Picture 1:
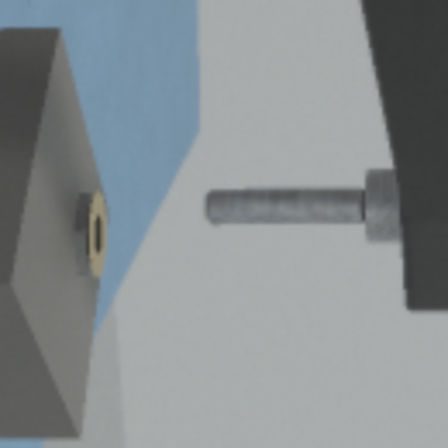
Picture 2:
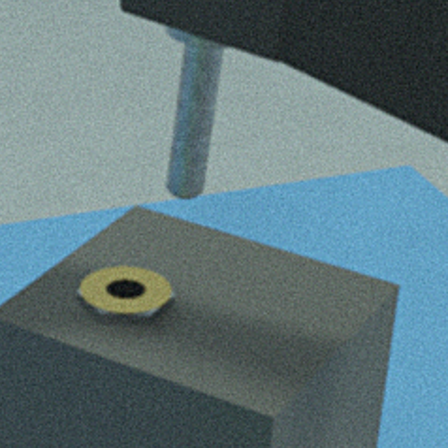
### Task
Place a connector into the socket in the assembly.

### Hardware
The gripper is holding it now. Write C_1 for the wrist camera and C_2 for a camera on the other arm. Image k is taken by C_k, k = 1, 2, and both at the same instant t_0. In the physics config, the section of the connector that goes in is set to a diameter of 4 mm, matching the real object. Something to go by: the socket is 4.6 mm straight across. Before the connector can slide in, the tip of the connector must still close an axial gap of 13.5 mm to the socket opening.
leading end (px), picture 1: [206, 207]
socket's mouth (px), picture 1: [97, 234]
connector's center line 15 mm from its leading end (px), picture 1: [340, 205]
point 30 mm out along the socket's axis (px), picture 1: [353, 236]
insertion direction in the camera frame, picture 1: [-1.00, -0.01, -0.07]
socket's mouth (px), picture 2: [125, 289]
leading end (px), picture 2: [183, 193]
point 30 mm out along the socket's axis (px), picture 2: [135, 33]
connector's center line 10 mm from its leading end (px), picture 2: [195, 106]
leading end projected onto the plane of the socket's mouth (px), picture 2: [177, 304]
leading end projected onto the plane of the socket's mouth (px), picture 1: [88, 207]
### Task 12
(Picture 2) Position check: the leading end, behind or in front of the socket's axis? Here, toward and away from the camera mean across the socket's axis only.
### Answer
in front
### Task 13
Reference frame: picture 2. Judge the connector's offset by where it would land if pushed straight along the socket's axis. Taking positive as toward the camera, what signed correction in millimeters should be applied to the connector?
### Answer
-2.7 mm
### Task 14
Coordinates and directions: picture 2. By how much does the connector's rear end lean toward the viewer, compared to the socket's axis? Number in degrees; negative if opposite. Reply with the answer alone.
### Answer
1
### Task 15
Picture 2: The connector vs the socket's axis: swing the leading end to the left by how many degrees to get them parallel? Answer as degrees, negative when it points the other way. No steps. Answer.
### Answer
-4
